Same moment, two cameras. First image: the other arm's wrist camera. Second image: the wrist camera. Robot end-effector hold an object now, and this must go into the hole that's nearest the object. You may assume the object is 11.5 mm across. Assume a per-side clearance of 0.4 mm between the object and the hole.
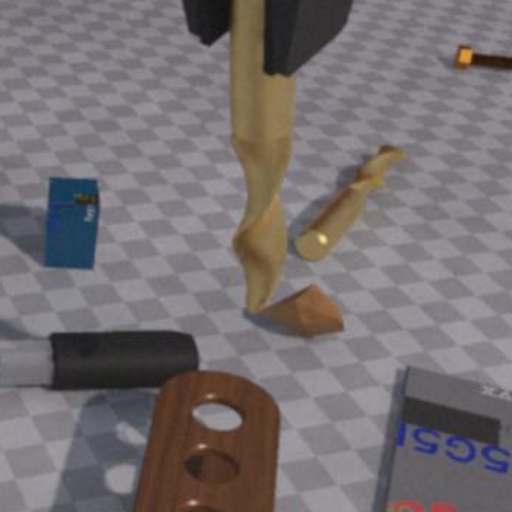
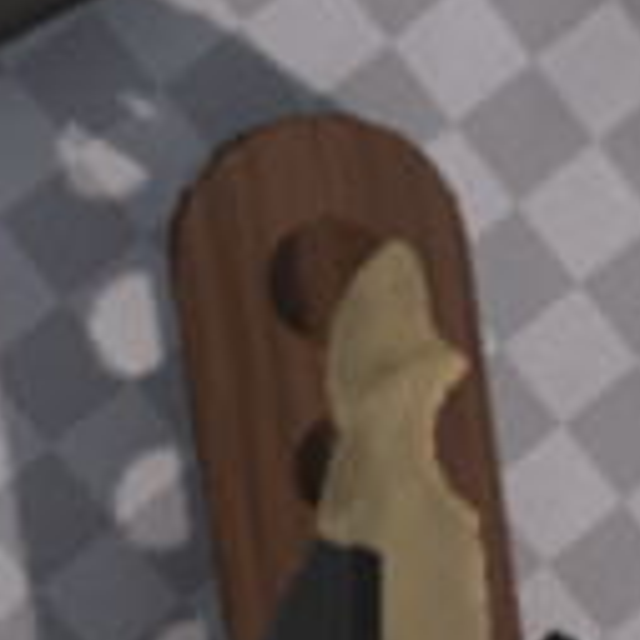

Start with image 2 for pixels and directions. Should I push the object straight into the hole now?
No. Tilt the object's back end 6° right and 19° up in the image, pivoting on its leading end. Move the object 3.1 mm left. Then slide it straight in.
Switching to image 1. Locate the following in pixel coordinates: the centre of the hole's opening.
(218, 411)
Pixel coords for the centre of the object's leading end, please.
(258, 293)
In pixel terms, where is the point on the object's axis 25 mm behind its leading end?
(259, 213)
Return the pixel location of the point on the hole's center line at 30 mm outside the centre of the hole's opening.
(240, 308)
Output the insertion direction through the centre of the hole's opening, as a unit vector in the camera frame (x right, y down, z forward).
[-0.05, 0.78, 0.63]
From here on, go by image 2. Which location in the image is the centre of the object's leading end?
(396, 301)
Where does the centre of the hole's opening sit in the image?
(326, 281)
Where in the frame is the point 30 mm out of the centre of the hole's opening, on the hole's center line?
(355, 296)
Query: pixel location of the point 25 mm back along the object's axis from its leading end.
(398, 420)
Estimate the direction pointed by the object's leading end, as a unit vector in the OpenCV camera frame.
[-0.05, -0.45, 0.89]
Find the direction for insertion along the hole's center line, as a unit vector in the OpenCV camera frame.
[-0.16, -0.13, 0.98]
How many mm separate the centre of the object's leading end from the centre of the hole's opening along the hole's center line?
35.0 mm
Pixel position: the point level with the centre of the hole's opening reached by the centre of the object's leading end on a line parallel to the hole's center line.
(357, 283)
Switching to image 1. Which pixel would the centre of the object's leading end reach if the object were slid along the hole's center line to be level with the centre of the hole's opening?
(230, 415)
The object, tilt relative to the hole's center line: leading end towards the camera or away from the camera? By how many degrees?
18° away
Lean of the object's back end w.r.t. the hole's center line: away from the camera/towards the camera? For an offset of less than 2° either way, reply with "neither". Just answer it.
Towards
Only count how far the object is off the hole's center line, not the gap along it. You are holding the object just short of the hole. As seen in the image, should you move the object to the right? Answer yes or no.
No
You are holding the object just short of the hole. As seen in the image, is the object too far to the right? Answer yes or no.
Yes
